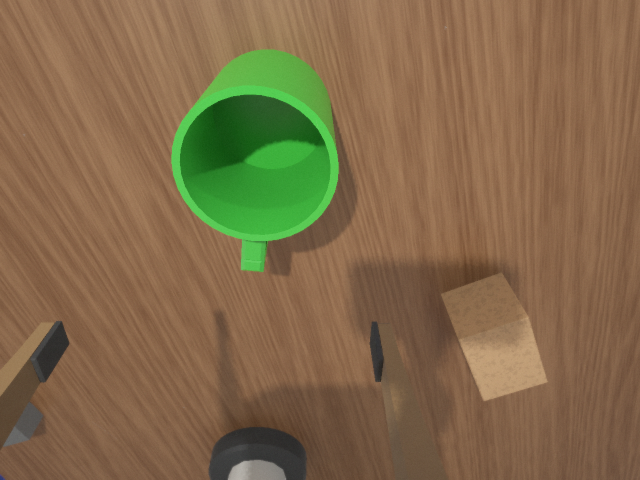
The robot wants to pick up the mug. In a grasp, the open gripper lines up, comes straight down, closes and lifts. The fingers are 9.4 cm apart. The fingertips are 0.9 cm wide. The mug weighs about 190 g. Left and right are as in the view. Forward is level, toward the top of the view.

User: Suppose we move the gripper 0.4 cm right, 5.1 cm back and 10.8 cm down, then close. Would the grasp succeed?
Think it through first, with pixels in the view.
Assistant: Open fingertips: (185, 267) and (352, 268)
Their height above the table: 5.6 cm
Way in: clear.
Between the pads: nothing. They close 0.2 cm to the side of it.
Answer: No.

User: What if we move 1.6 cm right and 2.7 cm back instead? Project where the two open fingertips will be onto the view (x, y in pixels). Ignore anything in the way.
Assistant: (136, 390) and (412, 390)

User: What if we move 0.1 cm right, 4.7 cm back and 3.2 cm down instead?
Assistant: (134, 363) and (359, 363)

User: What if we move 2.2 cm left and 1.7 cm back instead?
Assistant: (12, 371) and (301, 371)
